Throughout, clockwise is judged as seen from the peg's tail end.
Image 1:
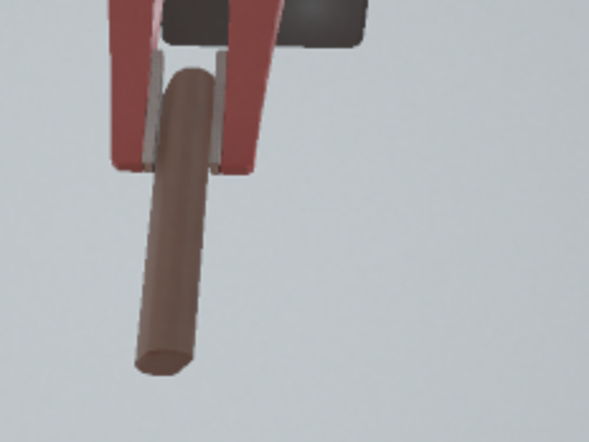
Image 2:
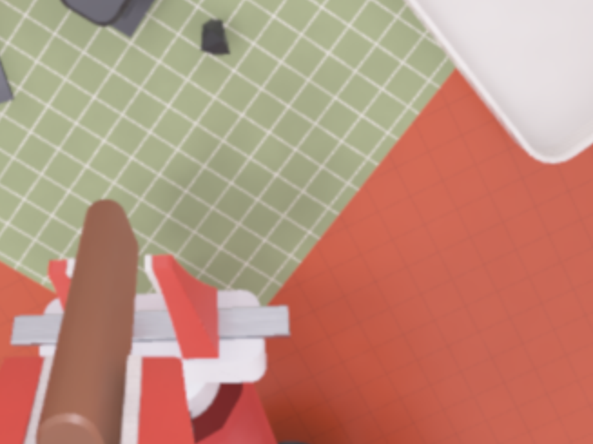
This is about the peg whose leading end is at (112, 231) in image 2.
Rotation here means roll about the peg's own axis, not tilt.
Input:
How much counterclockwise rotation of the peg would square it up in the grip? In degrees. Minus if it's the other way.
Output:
-20
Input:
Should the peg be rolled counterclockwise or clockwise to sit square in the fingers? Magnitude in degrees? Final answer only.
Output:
clockwise, 20°
